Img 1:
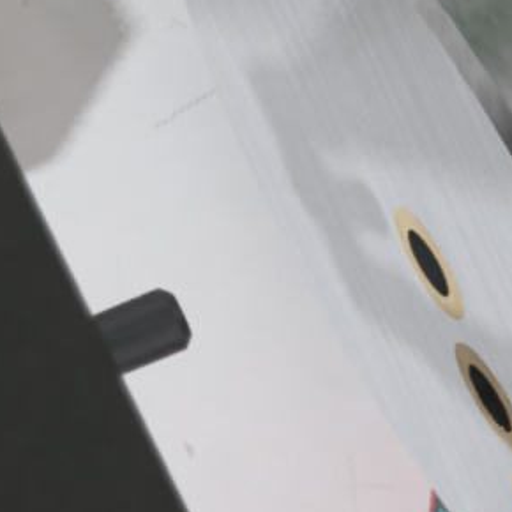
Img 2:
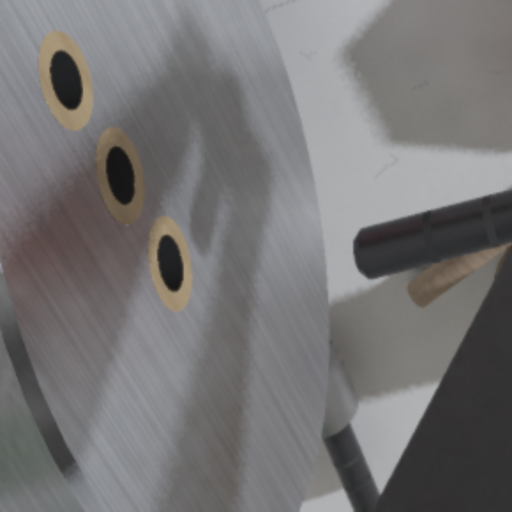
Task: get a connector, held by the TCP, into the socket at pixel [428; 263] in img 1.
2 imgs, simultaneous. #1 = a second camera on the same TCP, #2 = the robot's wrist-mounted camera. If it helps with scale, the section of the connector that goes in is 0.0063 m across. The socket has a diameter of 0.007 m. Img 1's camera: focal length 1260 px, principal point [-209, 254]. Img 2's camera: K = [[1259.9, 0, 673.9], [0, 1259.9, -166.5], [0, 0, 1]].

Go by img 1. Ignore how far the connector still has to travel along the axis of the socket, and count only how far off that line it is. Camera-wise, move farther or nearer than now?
Farther
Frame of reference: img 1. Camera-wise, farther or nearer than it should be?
Nearer
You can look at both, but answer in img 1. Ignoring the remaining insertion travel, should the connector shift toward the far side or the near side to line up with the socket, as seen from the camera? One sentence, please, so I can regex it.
It should shift toward the far side.
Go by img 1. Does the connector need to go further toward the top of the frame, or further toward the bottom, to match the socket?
Further toward the bottom
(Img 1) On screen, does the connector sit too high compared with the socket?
Yes
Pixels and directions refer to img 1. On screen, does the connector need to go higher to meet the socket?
No
